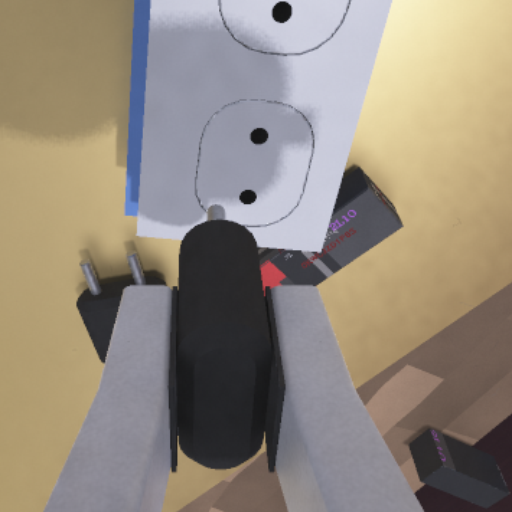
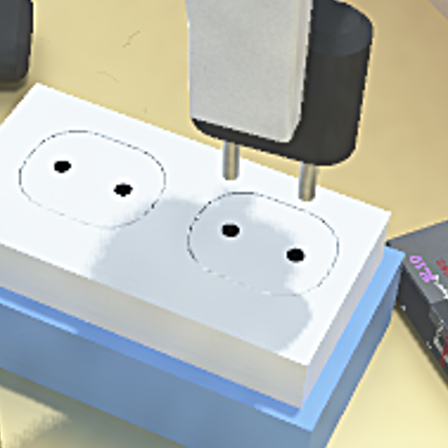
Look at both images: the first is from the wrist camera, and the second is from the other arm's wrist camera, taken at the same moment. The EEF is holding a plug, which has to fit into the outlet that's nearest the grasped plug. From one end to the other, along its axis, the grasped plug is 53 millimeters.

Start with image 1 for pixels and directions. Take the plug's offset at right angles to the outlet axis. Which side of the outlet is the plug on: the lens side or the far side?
the far side
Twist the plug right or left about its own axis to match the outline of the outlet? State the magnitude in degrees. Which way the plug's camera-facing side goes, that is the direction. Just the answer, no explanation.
right, 6.1 degrees
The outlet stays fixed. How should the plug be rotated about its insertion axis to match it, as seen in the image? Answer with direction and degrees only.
clockwise 6.1 degrees
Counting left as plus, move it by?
-11.9 mm
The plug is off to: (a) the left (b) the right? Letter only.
a
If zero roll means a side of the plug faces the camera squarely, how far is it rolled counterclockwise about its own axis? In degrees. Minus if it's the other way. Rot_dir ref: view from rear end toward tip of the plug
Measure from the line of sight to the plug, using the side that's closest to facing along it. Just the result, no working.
-3.4
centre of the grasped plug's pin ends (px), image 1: (215, 245)
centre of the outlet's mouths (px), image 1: (253, 167)
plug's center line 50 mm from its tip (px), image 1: (222, 400)
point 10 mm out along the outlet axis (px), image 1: (256, 185)
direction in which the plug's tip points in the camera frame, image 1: [0.00, -0.63, 0.78]
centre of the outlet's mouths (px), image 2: (262, 242)
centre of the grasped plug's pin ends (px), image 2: (267, 186)
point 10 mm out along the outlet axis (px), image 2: (265, 217)
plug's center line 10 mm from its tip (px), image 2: (270, 155)
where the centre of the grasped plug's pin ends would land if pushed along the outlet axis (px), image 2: (260, 277)
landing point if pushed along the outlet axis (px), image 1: (211, 177)
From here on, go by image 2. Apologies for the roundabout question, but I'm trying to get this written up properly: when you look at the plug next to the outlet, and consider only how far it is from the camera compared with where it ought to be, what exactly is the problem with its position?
It's too close to the camera
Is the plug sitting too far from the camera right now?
No
